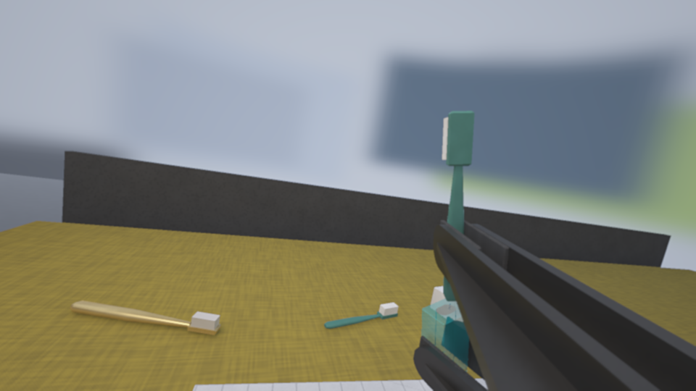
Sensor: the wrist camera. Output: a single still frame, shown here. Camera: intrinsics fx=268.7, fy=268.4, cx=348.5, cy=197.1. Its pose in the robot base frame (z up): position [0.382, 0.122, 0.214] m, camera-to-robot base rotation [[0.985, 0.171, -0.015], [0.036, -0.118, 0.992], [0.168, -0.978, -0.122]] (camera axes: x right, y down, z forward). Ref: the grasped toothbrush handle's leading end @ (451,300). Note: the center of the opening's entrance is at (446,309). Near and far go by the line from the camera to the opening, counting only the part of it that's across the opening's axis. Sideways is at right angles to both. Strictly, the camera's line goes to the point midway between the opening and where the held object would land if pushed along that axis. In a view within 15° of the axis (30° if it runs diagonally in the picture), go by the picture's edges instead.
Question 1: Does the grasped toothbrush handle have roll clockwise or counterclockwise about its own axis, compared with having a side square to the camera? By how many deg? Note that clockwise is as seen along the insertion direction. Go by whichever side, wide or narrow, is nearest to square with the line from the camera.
21° counterclockwise
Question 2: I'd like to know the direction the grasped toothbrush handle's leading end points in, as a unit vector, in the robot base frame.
[0.18, 0.05, -0.98]
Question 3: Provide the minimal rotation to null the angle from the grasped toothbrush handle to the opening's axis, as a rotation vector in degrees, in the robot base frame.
[2, -1, 0]
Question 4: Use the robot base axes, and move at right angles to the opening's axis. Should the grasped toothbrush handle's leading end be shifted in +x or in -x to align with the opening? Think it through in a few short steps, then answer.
Move right ≈ -2.6 mm, along [0.93, -0.33, 0.17]
Move away from the camera ≈ 1.6 mm, along [0.31, 0.94, 0.15]
x: -2.6 × 0.93 + 1.6 × 0.31 = -1.9 mm
Final answer: -x
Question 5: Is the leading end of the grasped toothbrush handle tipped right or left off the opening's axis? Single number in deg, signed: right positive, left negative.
-1
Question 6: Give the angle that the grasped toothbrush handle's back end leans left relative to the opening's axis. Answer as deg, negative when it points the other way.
-1
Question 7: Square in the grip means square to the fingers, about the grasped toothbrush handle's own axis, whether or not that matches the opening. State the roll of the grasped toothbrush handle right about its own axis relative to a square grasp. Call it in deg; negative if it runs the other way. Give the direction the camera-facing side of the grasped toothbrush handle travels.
0
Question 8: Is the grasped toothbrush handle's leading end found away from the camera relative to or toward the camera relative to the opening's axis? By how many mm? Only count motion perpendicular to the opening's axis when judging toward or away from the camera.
1.6 mm toward
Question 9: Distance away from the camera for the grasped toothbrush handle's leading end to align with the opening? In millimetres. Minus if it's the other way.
+1.6
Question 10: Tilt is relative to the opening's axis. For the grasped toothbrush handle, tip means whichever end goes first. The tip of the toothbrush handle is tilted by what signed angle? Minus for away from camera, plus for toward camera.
+2°
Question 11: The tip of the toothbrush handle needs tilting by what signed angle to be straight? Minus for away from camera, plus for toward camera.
-2°
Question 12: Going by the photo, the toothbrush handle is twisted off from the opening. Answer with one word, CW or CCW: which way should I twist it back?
CCW
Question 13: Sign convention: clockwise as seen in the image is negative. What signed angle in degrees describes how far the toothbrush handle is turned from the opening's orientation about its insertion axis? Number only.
-30
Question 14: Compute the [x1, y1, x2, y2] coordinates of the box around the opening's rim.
[435, 304, 456, 315]
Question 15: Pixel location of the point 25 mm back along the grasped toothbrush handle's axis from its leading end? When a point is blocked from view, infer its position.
(453,256)
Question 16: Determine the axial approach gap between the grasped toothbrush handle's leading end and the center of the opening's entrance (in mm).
7.2
